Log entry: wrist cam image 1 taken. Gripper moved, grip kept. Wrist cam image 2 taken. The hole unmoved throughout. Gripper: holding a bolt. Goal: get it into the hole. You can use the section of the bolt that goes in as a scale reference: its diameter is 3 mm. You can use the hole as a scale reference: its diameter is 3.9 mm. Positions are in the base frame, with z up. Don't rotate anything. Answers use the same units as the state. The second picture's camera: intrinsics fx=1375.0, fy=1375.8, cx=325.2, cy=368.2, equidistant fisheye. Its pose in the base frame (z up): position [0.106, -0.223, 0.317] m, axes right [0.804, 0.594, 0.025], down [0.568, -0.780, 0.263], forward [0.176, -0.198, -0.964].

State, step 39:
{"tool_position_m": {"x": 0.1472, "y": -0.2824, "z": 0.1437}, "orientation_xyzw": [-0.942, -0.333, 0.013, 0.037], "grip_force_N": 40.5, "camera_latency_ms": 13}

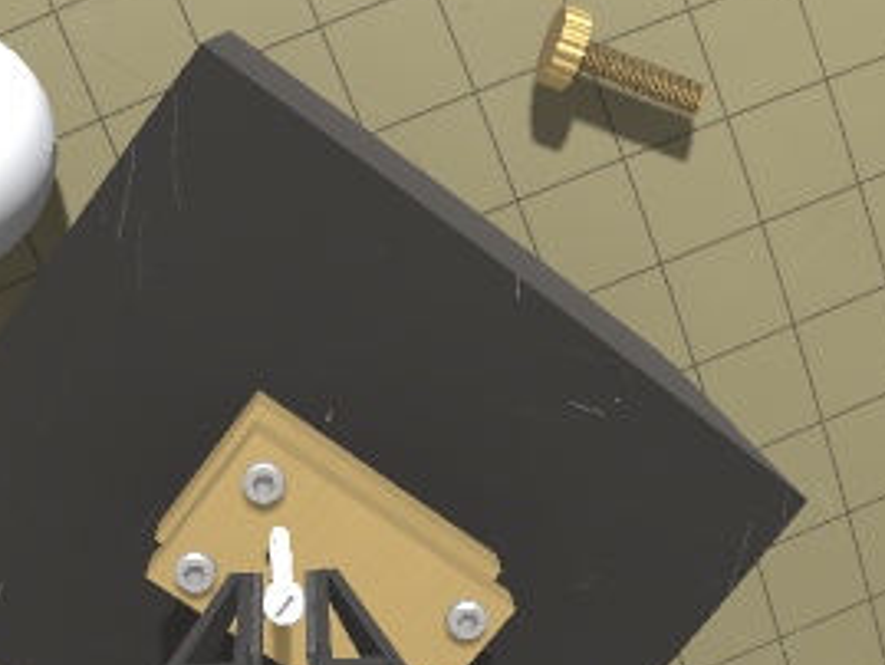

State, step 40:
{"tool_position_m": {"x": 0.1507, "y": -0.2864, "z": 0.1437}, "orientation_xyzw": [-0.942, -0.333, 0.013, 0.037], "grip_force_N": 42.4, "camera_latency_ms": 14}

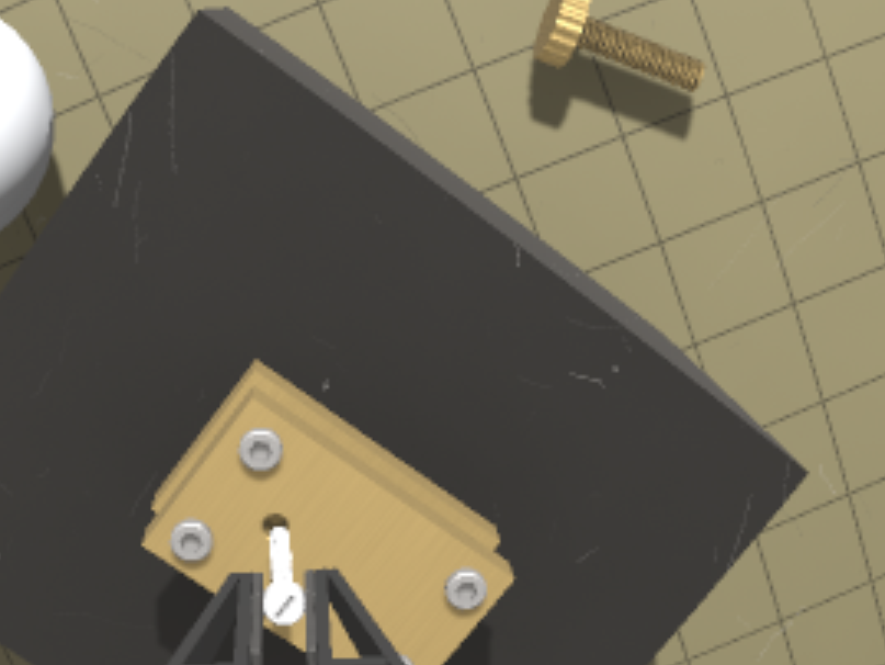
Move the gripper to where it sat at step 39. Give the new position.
{"x": 0.1472, "y": -0.2824, "z": 0.1437}

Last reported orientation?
[-0.942, -0.333, 0.013, 0.037]

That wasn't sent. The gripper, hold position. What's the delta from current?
{"x": 0.0000, "y": 0.0000, "z": 0.0000}
